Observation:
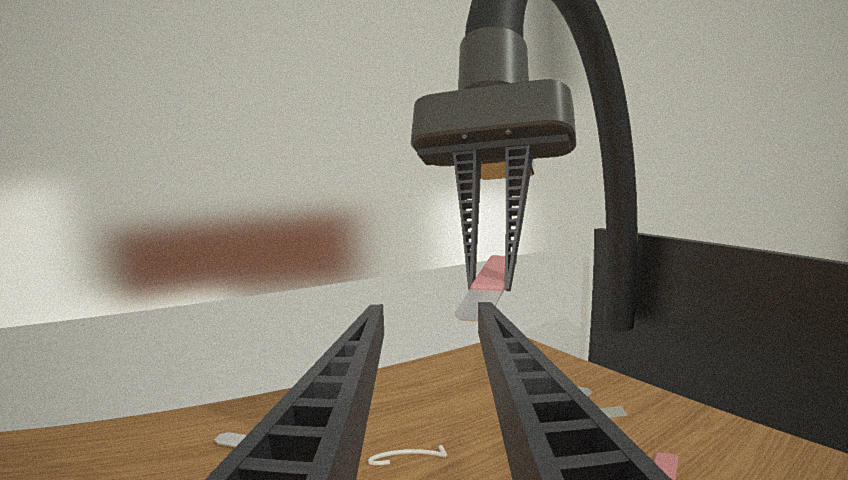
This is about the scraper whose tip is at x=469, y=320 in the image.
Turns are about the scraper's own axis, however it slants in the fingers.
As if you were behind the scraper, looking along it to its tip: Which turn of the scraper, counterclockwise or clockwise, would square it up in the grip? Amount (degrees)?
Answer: clockwise, 4°

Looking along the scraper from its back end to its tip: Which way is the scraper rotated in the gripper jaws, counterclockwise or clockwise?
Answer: counterclockwise

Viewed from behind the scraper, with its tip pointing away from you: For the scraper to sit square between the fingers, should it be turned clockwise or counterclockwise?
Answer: clockwise
